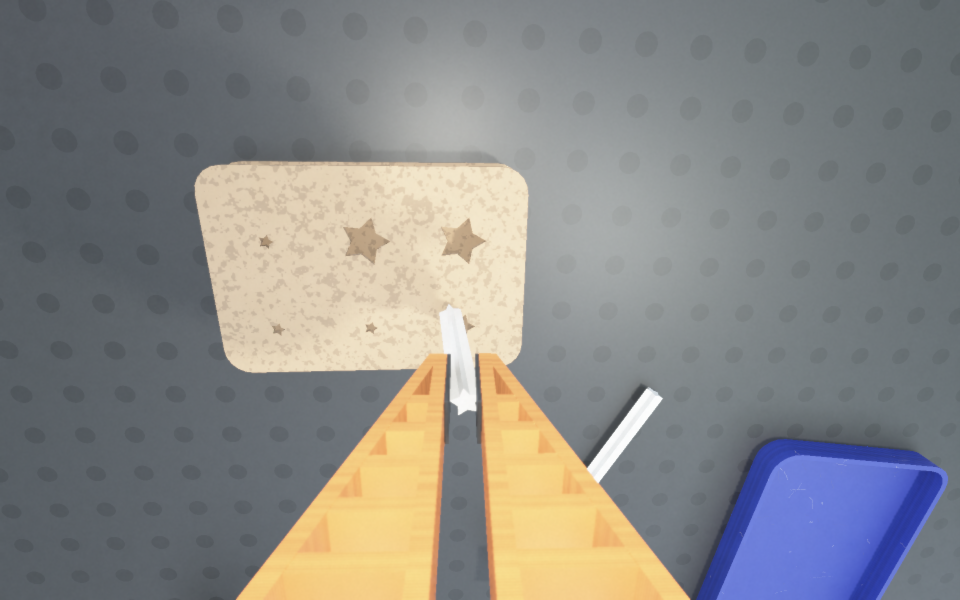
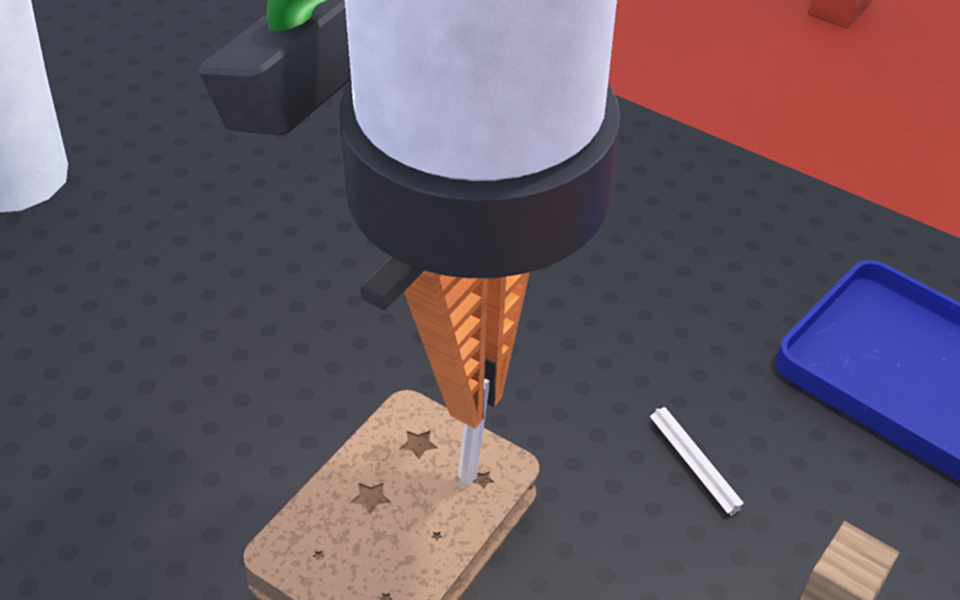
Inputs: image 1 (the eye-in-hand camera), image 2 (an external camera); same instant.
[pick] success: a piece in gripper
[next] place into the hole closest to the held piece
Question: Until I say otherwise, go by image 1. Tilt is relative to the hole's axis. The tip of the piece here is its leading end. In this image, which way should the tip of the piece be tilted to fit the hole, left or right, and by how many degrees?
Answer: Right, 3.1 degrees
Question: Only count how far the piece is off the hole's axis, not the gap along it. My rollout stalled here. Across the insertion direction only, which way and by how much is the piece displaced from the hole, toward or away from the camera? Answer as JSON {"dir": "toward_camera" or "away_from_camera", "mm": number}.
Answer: {"dir": "toward_camera", "mm": 5}
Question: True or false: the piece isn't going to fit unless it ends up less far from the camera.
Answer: False
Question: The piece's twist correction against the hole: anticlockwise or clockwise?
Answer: The twist correction is clockwise.
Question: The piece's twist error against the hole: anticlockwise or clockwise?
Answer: The twist error is anticlockwise.
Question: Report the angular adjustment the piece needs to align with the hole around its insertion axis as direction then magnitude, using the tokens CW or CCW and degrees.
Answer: CW 27.2
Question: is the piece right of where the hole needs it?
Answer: no
